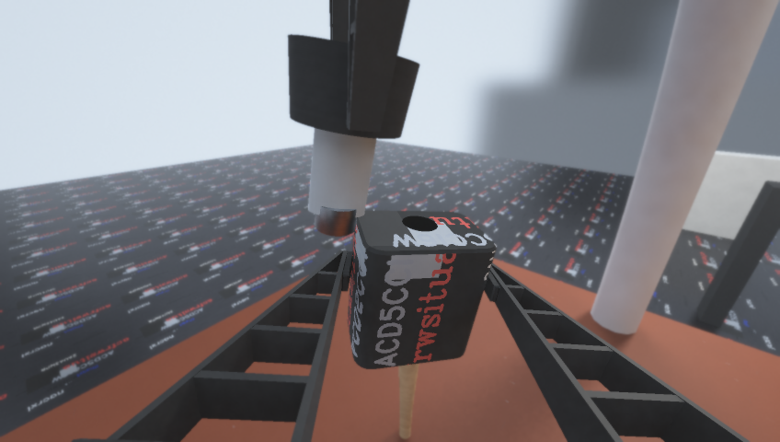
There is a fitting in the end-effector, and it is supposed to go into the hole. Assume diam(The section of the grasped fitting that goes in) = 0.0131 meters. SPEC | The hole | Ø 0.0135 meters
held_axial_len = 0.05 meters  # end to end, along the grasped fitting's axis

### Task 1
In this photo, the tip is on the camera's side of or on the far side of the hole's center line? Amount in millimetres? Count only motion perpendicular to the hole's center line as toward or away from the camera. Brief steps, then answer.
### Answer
Tip at (335, 227), hole at (419, 223)
Gap along the axis ≈ 2.2 mm
Pushed straight in, it lands at (334, 233)
Its miss has a component of 19.4 px towards the camera
Scale that way ≈ 1.25 px/mm
Offset = 19.4 / 1.25 = 15.5 mm
Answer: Camera's side, 15.5 mm

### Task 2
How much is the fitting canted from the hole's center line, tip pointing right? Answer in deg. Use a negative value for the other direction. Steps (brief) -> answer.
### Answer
Tip at (335, 227)
30 mm back along its center line: (346, 132)
If it were straight, that would be at (339, 131)
The difference has a component of 7.3 px right
At about 3.58 px/mm, that's 7.3 / 3.58 = 2.0 mm
Its back end leans asin(2.0 / 30) = 4° that way, so its tip points left
Answer: -4

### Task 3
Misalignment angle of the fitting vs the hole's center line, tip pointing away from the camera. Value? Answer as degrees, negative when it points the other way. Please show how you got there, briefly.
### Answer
If it were straight, the fitting would be seen about 63° from end-on
It's seen about 63° from end-on
Its back end leans 63 - 63 = 0°
Answer: 0
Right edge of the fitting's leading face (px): (354, 230)
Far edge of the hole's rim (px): (418, 216)
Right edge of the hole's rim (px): (437, 225)
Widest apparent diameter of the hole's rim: 36 px
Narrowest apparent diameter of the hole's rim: 15 px
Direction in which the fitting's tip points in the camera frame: [-0.18, 0.89, 0.41]
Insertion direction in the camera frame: [-0.12, 0.90, 0.41]
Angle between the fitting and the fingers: 4 degrees
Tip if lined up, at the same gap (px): (420, 217)
